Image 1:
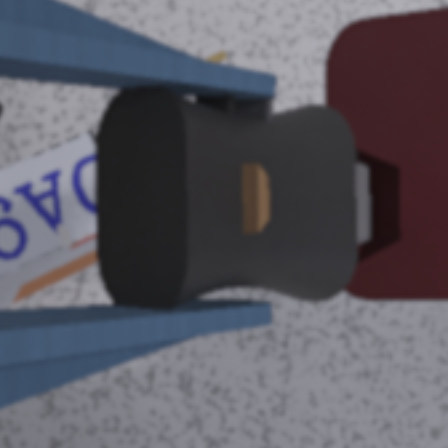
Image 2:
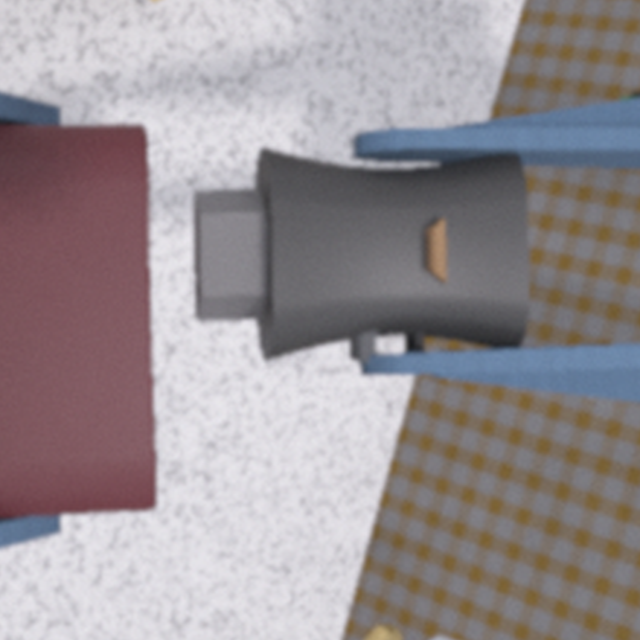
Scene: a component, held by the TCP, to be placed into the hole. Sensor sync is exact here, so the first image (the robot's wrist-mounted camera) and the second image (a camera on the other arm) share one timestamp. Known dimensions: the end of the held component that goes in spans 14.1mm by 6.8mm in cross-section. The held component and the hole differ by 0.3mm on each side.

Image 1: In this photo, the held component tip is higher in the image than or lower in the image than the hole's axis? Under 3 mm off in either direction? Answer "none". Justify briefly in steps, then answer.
Tip at [346, 203], hole at [375, 204]
Gap along the axis ≈ 6.1 mm
Pushed straight in, it lands at [375, 204]
Its miss has a component of 0.1 px toward the top of the picture
Scale that way ≈ 8.16 px/mm
Offset = 0.1 / 8.16 = 0.0 mm
So: none
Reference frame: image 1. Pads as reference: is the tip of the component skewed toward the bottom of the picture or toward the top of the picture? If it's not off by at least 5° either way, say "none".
none
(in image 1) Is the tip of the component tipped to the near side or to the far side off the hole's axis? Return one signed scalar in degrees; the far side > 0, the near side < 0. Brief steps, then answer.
If it were straight, the component would be seen about 36° from end-on
It's seen about 36° from end-on
Its back end leans 36 - 36 = 0°
So: 0
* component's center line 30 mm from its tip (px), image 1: [170, 200]
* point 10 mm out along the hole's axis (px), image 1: [326, 203]
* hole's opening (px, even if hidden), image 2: [138, 256]
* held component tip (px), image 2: [196, 255]
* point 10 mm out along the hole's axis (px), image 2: [233, 254]
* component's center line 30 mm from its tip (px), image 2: [471, 250]
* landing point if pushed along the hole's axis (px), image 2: [138, 256]
